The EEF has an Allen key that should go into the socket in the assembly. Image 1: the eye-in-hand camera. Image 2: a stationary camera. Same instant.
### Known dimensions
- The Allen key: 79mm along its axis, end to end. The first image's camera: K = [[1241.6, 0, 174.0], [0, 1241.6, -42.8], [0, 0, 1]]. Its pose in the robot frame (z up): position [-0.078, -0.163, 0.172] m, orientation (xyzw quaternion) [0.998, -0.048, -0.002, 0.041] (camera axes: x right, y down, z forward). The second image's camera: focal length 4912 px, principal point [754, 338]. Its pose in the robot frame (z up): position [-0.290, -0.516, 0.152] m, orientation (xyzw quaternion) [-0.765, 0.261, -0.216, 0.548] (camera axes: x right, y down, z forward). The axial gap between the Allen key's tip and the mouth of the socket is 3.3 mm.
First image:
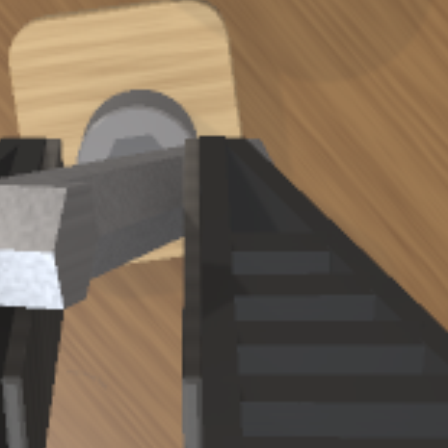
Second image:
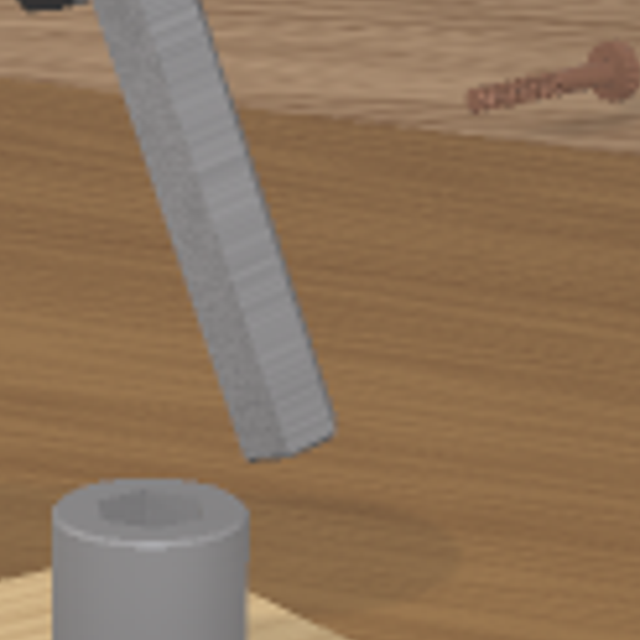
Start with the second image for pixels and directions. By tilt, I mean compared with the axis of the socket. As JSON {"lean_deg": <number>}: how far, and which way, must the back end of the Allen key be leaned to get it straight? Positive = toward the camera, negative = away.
{"lean_deg": 2}
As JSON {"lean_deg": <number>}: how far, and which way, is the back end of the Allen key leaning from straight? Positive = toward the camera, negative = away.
{"lean_deg": -2}
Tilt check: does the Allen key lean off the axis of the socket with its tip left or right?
right
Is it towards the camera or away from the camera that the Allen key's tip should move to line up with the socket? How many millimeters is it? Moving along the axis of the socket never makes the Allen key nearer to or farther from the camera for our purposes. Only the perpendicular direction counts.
6.9 mm towards
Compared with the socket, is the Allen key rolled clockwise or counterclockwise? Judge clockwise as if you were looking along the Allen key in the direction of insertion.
clockwise
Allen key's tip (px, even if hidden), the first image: [243, 169]
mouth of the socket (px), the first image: [138, 167]
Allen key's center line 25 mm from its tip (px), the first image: [194, 184]
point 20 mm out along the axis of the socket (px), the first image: [132, 212]
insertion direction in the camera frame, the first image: [0.00, -0.08, 1.00]
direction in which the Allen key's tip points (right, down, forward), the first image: [0.26, 0.10, 0.96]
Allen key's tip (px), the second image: [292, 443]
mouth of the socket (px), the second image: [150, 509]
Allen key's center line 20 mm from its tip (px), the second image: [218, 217]
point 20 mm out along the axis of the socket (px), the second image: [151, 271]
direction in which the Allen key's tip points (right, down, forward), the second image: [0.27, 0.92, 0.29]
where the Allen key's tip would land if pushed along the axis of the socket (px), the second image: [291, 481]
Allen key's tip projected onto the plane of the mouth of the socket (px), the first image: [241, 162]
